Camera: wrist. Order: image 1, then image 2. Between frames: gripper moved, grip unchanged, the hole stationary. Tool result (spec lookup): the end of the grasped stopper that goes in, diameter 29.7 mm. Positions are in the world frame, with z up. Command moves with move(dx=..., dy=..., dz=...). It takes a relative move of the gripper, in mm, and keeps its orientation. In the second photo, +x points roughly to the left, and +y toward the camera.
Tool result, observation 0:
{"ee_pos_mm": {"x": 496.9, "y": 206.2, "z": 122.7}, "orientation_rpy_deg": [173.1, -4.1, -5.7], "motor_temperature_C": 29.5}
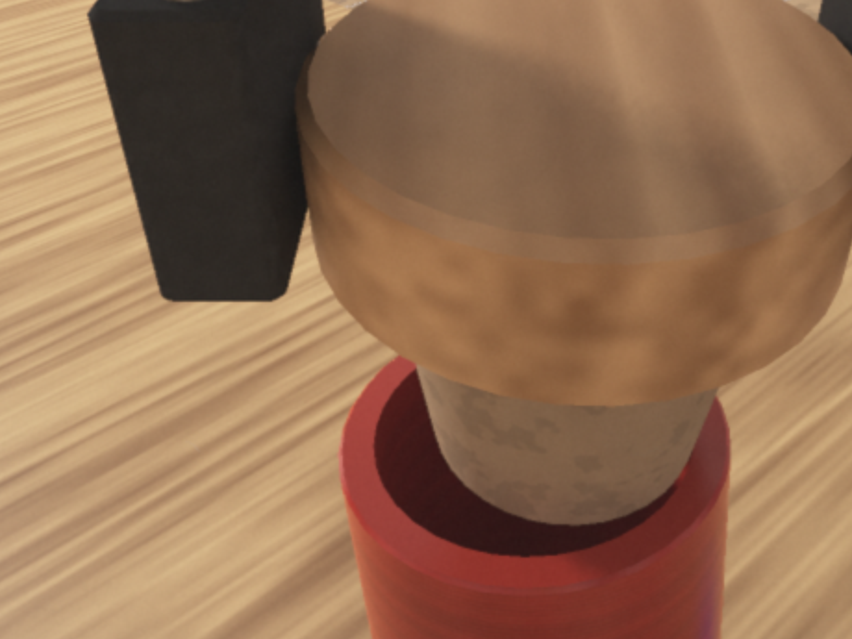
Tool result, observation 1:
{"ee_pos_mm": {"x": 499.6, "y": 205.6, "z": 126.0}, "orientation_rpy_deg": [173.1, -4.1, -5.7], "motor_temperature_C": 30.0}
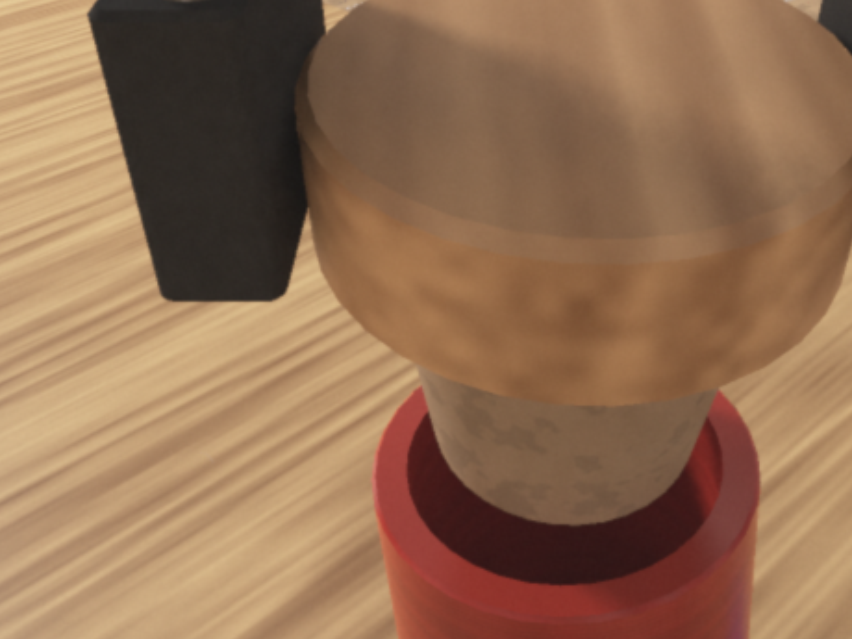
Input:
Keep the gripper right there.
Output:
move(dx=0.0, dy=0.0, dz=0.0)
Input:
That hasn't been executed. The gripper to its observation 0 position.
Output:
move(dx=-2.7, dy=0.6, dz=-3.3)
